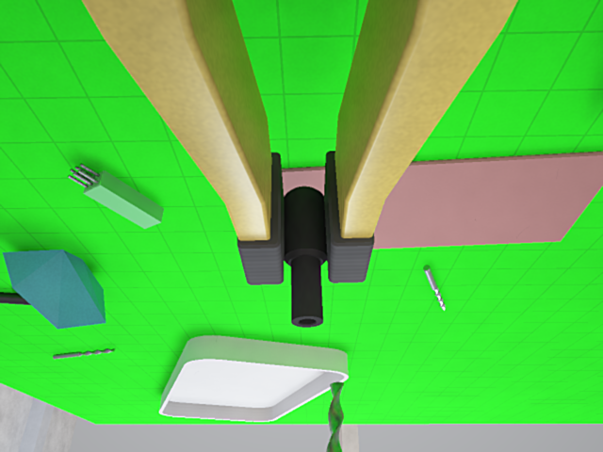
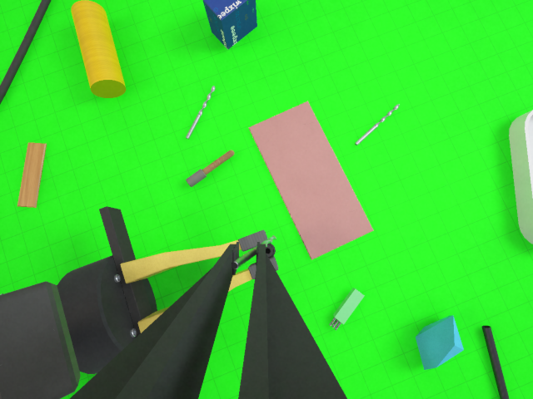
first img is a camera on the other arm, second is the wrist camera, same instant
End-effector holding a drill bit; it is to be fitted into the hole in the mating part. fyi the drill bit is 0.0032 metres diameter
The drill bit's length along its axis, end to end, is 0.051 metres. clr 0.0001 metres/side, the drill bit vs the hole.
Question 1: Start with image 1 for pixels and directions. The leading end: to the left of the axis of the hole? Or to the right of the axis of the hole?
right
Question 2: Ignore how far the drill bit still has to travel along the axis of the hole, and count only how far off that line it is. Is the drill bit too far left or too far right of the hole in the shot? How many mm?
Right, 5.5 mm
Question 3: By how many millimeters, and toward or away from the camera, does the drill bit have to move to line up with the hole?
6.7 mm toward the camera.
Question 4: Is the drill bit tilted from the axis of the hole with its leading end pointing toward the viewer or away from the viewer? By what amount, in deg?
22° away
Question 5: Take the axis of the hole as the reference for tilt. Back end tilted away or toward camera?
toward
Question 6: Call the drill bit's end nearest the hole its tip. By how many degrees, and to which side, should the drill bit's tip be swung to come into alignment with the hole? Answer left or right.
5 degrees, left
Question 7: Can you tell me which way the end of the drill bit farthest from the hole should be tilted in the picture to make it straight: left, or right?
Right
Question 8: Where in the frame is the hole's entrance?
(307, 322)
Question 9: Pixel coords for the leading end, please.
(337, 384)
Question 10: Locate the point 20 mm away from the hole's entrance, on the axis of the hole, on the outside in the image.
(310, 426)
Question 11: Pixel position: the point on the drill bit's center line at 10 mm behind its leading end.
(335, 429)
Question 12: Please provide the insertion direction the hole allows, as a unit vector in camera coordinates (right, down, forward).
[-0.02, -0.85, 0.52]
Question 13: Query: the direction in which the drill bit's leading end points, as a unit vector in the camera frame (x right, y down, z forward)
[0.09, -0.59, 0.80]
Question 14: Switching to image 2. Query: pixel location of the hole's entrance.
(267, 251)
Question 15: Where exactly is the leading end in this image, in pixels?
(274, 237)
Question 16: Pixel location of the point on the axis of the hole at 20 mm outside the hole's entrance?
(266, 252)
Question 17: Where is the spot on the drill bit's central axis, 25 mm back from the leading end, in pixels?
(258, 248)
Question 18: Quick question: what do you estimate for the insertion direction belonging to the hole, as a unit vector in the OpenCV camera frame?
[0.01, 0.14, 0.99]
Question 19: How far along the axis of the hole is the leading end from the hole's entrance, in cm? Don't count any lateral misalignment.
1.10 cm
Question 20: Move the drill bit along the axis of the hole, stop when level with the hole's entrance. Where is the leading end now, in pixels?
(274, 237)
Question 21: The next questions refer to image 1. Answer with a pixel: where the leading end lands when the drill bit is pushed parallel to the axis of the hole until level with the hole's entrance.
(334, 331)
